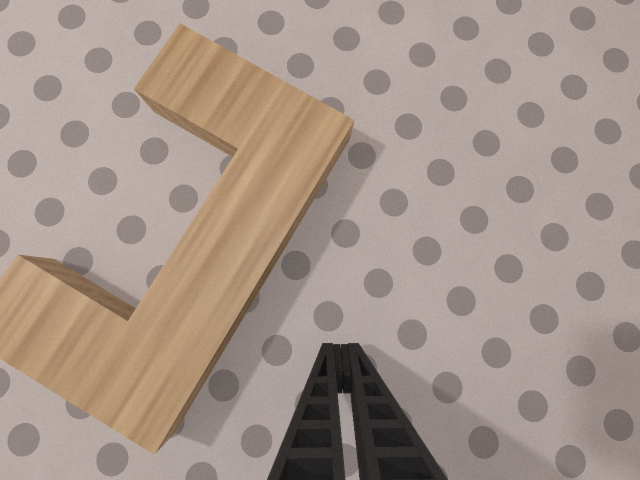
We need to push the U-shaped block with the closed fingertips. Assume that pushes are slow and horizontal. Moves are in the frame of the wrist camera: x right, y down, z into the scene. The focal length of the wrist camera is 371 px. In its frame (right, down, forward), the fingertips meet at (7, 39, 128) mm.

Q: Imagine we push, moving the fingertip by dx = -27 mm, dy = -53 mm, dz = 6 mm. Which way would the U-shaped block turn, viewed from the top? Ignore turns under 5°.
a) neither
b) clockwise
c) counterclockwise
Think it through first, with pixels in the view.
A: The push goes from (340, 352) to (264, 202).
In the view, it goes mostly up.
The center of mass is at (193, 235).
The push's line passes right of the center of mass.
Pushing up, right of the center of mass, turns it counterclockwise.
Answer: c
